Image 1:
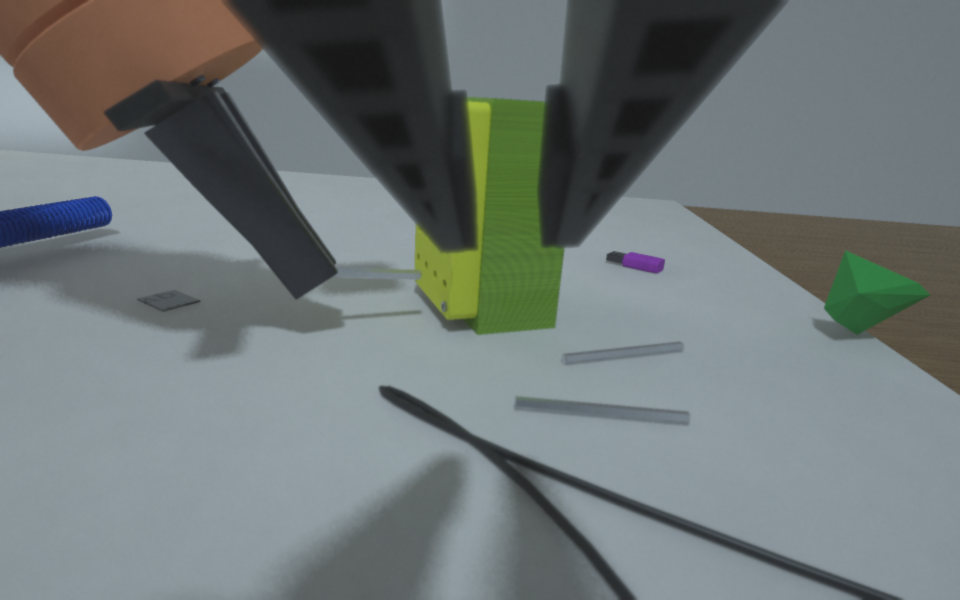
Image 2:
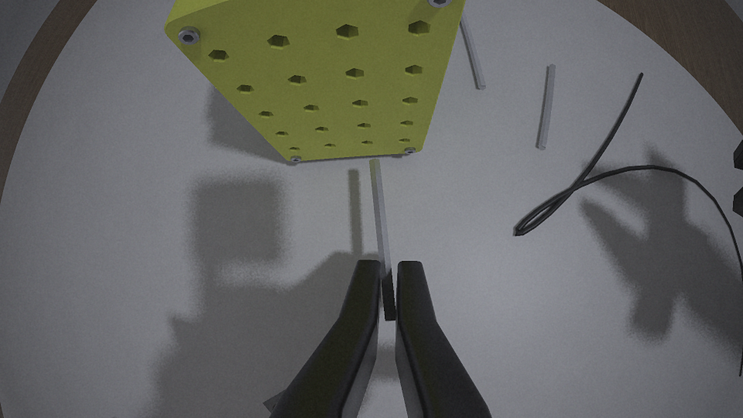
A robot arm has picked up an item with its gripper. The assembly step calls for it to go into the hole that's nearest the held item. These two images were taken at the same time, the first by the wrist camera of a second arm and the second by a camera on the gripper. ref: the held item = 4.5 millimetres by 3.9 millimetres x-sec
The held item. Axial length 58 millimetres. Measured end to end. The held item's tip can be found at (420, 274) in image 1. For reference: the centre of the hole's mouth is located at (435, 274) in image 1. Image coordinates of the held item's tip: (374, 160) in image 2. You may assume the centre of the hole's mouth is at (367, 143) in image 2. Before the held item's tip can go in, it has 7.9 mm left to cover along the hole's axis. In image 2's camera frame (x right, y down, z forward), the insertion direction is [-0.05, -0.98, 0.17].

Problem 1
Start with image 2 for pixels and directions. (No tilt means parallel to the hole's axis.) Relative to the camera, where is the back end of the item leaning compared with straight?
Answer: Toward the camera
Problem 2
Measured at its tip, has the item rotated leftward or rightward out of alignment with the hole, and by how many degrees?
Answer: Leftward, 3°
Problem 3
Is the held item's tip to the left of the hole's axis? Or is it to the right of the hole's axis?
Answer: right
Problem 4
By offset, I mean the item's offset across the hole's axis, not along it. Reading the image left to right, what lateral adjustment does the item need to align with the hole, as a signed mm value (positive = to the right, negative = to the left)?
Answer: -2.4 mm
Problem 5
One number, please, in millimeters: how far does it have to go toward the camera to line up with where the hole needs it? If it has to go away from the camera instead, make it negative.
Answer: -1.2 mm
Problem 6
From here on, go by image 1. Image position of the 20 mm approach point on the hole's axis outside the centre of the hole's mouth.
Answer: (392, 276)
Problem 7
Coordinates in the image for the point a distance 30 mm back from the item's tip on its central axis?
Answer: (353, 272)
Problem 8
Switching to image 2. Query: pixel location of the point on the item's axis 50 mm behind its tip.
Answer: (388, 297)
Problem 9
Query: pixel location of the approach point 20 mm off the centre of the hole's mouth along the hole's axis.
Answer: (369, 193)
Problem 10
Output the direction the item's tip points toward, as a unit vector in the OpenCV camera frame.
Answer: [-0.09, -0.96, 0.26]
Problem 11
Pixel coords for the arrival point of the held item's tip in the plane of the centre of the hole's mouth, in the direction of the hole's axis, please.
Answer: (373, 141)
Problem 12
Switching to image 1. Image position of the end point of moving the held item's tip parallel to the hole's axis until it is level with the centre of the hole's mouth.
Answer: (436, 273)
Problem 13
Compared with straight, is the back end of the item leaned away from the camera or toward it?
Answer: Toward the camera
